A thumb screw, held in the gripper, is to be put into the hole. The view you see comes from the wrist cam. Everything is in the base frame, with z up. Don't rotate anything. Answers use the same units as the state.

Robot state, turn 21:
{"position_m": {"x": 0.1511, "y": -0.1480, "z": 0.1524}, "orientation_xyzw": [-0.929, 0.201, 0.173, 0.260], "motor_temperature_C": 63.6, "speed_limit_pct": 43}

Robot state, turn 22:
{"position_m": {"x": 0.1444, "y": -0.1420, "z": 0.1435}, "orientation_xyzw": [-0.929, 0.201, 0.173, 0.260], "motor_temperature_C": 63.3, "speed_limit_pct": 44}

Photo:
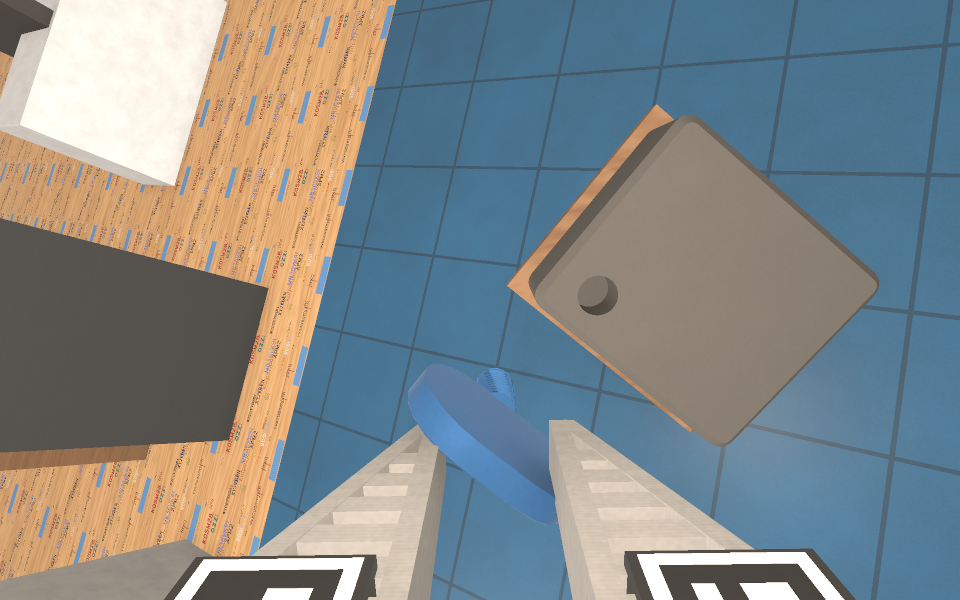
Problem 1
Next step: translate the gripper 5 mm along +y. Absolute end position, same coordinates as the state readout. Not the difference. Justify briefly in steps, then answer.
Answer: Now at {"x": 0.1444, "y": -0.1420, "z": 0.1435}
Move by {"x": 0.0000, "y": 0.0050, "z": 0.0000}
x: 0.1444 + 0.0000 = 0.1444
y: -0.1420 + 0.0050 = -0.1370
z: 0.1435 + 0.0000 = 0.1435
So: {"x": 0.1444, "y": -0.1370, "z": 0.1435}

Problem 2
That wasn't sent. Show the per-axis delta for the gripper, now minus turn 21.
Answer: {"x": -0.0067, "y": 0.0060, "z": -0.0089}
